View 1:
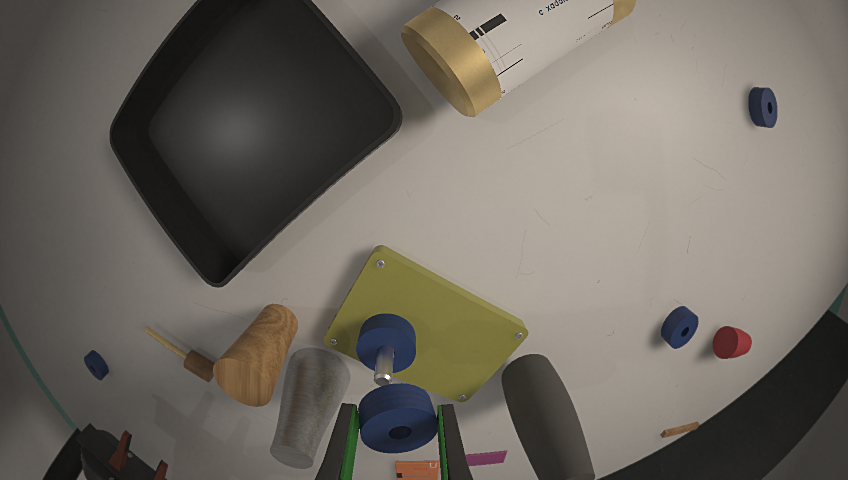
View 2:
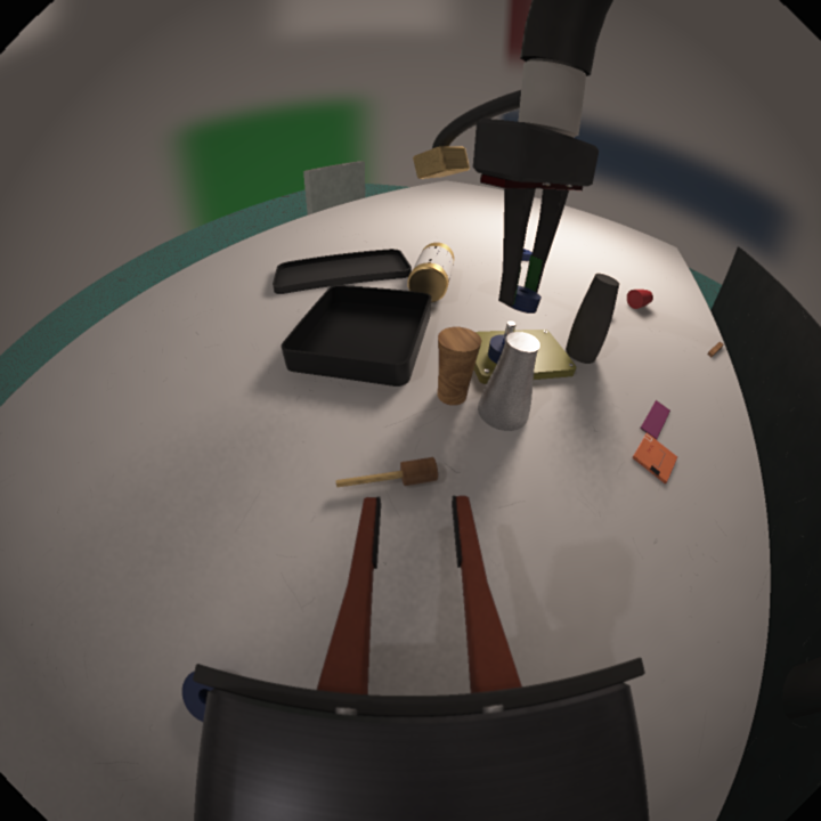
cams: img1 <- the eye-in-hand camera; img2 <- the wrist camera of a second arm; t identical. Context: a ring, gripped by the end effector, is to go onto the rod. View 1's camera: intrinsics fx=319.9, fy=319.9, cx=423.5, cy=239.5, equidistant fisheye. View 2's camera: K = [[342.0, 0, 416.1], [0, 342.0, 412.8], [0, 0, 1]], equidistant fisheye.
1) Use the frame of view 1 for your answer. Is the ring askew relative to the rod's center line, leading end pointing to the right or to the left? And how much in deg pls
11 degrees left
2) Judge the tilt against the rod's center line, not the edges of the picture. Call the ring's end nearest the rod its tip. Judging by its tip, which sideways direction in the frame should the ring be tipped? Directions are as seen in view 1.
Right
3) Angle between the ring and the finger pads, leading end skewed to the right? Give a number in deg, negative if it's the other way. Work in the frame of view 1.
-11
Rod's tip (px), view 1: (382, 381)
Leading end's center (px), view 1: (395, 408)
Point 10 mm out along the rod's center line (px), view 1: (380, 398)
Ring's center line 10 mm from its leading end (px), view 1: (398, 426)
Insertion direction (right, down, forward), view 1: [-0.03, -0.33, 0.94]
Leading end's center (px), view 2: (519, 305)
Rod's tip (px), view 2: (511, 323)
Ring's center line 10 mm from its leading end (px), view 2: (523, 294)
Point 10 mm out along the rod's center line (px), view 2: (513, 313)
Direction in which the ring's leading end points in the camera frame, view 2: [-0.17, 0.76, 0.63]
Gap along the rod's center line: 15.2 mm
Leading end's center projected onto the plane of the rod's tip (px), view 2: (515, 321)
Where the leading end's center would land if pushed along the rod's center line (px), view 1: (396, 382)
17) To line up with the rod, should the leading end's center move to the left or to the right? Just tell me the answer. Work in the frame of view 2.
Left
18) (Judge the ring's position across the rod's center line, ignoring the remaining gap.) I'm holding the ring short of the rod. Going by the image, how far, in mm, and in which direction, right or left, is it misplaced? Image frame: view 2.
3.2 mm, right
